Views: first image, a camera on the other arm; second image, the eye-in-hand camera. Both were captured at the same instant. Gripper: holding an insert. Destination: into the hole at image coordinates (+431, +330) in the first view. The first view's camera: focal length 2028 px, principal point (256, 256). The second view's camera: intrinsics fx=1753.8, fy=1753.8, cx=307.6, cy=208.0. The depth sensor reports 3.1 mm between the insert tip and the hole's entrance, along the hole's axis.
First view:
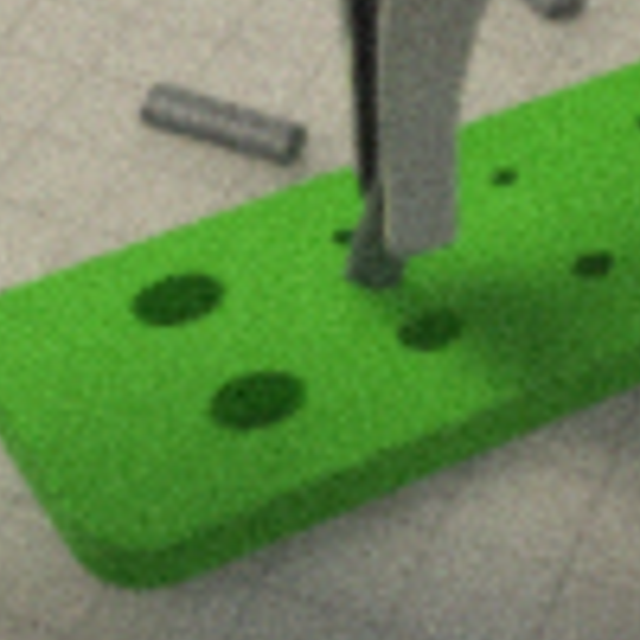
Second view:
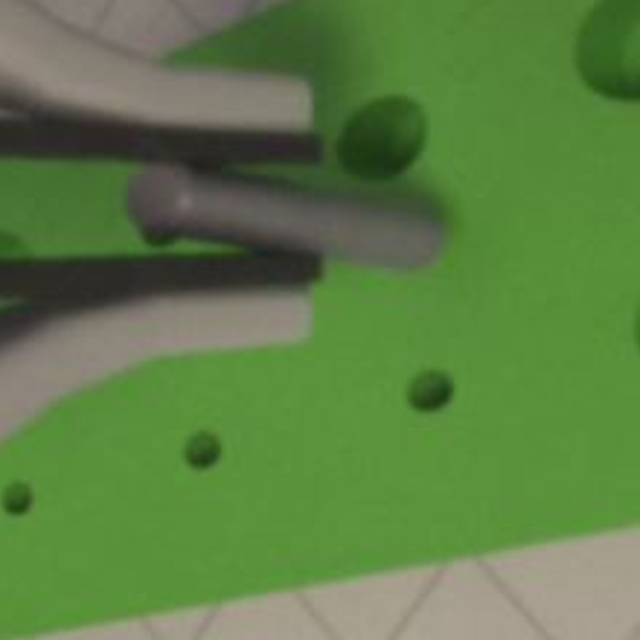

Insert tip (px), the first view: (370, 278)
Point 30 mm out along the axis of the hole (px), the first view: (446, 153)
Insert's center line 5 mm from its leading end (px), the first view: (380, 252)
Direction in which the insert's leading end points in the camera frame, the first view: [-0.21, 0.69, 0.69]
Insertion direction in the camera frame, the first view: [0.00, 0.74, 0.67]
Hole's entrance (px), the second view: (380, 138)
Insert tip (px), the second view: (413, 239)
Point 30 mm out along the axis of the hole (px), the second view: (117, 109)
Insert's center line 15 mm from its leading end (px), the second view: (265, 214)
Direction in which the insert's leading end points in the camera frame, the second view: [0.78, 0.14, 0.62]
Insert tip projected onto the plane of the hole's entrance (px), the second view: (436, 240)
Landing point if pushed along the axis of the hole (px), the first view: (369, 295)
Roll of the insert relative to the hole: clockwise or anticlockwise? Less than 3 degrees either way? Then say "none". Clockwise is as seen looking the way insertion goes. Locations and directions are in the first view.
Clockwise
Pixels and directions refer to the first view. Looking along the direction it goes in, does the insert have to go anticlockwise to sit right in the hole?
Yes
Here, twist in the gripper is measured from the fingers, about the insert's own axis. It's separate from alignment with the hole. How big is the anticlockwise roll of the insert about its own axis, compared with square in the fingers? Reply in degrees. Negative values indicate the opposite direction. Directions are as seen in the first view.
1
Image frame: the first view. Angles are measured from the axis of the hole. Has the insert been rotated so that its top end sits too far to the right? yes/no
yes
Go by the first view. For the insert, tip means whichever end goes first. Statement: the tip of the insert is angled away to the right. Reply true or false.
false
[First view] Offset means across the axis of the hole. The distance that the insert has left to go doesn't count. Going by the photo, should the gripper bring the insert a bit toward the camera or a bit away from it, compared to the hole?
A bit toward the camera, 5.9 mm.
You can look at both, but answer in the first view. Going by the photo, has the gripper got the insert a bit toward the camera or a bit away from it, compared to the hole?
A bit away from the camera, 5.9 mm.
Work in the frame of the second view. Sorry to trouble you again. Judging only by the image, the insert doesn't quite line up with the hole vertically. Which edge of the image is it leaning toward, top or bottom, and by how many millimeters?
Bottom, 8.0 mm
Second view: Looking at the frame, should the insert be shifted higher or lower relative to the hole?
Higher
